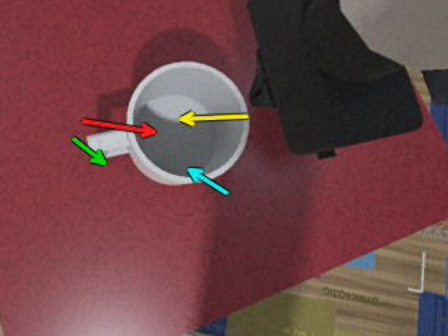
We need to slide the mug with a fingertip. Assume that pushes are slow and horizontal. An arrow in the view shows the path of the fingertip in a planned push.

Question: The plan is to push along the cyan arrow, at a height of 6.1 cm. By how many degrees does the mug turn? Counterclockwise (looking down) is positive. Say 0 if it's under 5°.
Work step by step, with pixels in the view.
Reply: The push goes from [226, 192] to [189, 169].
In the view, it goes mostly left.
The center of mass is at [170, 133]. Projected to the push's height, it's at [173, 129].
The push's line passes below the center of mass.
Pushing left, below the center of mass, turns it clockwise.
Answer: -16
